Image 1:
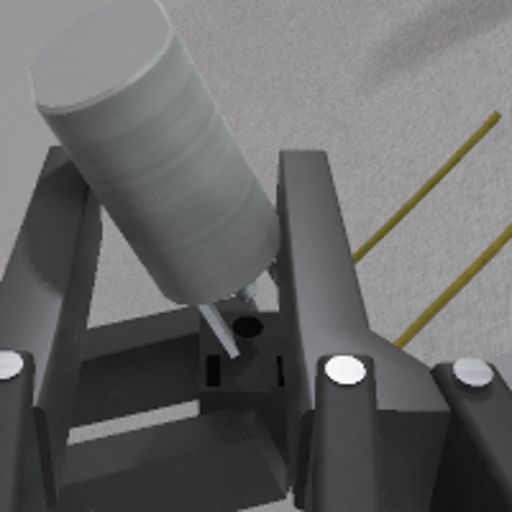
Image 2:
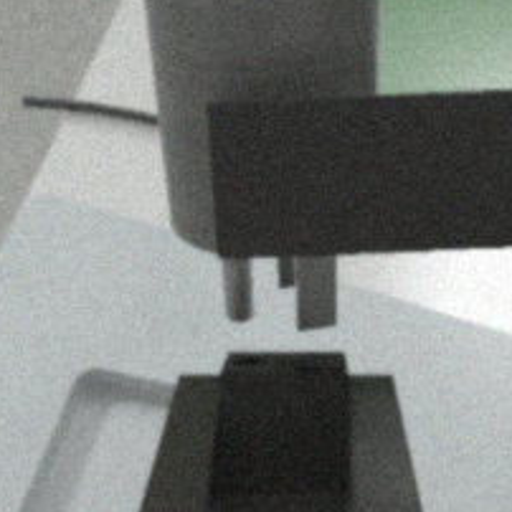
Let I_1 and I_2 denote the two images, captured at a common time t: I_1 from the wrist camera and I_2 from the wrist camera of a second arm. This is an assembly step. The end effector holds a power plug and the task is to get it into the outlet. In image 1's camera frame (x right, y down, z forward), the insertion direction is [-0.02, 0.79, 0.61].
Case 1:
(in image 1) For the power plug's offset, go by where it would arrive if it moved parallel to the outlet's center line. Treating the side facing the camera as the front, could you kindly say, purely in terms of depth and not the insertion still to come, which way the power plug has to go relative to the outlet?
Toward the front
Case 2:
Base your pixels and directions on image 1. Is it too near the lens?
No
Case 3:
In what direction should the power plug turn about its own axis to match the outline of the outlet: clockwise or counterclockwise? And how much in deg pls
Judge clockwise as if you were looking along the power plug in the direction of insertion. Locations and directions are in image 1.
clockwise, 15 degrees
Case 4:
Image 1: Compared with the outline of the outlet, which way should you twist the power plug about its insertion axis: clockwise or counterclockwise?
Twist it clockwise.
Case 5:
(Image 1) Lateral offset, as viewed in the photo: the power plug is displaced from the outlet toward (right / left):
Right
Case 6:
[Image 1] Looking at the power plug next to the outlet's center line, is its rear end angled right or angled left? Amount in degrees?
left, 26 degrees
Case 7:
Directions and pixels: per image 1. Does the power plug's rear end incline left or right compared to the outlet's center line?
left
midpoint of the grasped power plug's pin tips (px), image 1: [256, 311]
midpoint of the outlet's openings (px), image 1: [248, 349]
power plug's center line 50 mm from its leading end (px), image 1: [122, 90]
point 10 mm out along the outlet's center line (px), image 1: [250, 309]
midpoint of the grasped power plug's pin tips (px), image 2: [275, 311]
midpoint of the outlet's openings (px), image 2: [285, 361]
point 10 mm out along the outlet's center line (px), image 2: [285, 300]
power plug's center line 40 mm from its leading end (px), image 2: [266, 65]
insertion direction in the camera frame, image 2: [0.00, 0.96, 0.27]
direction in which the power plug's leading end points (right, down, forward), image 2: [0.01, 0.74, 0.67]
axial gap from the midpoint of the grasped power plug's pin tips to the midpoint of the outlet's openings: 8.0 mm
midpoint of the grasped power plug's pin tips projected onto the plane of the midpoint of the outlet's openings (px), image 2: [276, 359]
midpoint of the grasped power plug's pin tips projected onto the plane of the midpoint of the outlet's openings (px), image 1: [255, 343]
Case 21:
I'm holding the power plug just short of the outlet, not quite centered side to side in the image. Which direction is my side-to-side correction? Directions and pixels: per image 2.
Rightward.
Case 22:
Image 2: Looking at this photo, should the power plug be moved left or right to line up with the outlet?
It should be moved right.
